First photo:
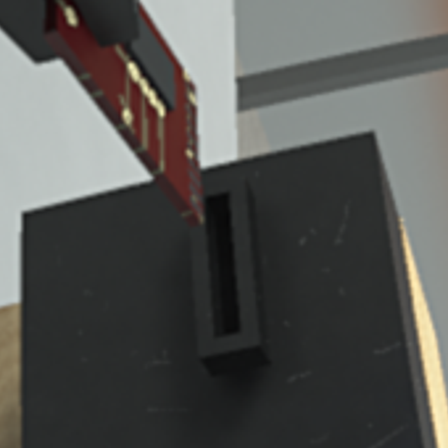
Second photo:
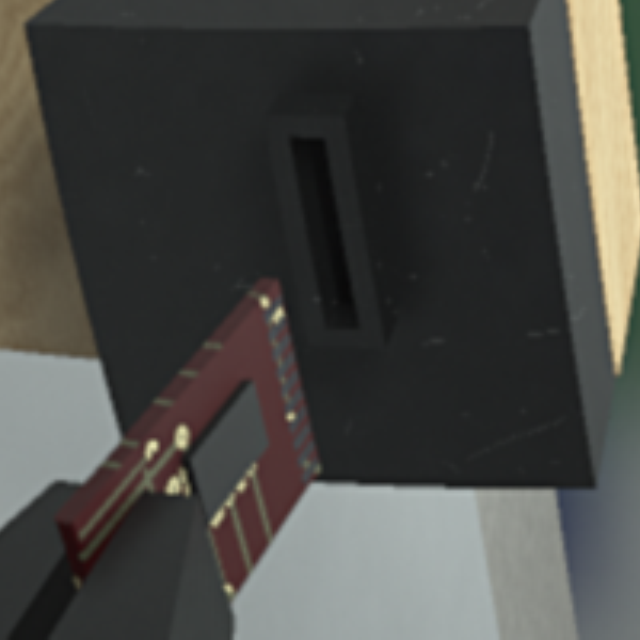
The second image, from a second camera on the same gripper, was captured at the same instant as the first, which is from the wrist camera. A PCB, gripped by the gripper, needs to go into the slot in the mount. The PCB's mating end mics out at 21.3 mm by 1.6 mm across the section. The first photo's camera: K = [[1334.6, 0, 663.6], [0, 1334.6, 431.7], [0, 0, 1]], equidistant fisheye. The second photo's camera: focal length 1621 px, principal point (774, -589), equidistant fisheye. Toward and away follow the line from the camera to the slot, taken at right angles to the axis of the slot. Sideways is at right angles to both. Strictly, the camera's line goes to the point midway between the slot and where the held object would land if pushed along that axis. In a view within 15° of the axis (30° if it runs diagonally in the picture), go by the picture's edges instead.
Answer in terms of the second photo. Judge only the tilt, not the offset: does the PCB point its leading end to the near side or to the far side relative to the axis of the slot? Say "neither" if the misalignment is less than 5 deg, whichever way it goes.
neither

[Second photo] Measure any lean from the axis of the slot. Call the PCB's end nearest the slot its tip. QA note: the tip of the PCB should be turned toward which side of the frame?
Left

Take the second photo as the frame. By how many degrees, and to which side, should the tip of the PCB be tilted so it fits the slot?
5.9° to the left
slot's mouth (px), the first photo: (221, 262)
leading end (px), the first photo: (193, 155)
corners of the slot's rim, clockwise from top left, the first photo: (203, 196), (229, 190), (241, 332), (214, 338)
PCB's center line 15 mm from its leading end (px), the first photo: (144, 85)
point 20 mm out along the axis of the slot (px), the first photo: (180, 183)
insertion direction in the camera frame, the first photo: [-0.02, 0.39, 0.92]
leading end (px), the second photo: (291, 376)
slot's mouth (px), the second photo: (324, 236)
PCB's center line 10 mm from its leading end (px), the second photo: (248, 434)
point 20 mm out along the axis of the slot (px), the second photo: (271, 331)
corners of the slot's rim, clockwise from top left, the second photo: (288, 136), (325, 137), (360, 329), (325, 328)
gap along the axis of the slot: 26.4 mm
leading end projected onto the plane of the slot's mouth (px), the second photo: (358, 244)
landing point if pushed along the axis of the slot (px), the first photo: (246, 263)
